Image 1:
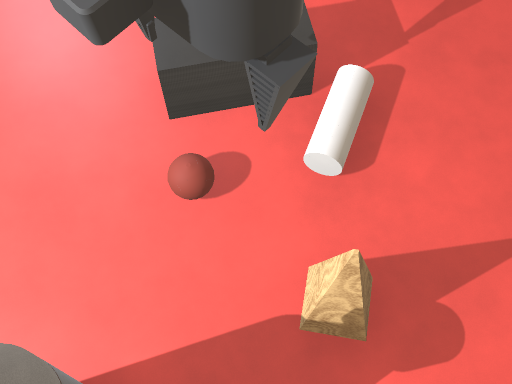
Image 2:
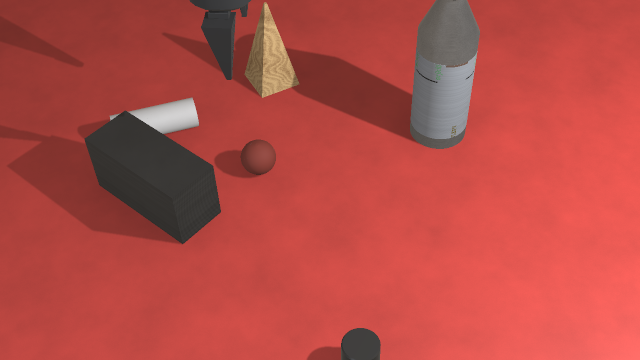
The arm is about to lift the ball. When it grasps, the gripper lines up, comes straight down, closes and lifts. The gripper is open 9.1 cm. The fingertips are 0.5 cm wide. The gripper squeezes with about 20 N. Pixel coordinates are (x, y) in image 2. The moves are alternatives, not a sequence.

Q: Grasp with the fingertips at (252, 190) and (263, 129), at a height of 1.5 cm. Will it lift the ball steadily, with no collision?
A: Yes

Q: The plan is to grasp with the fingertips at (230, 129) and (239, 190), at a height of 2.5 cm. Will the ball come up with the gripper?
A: No

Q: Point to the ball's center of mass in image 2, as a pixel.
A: (258, 157)
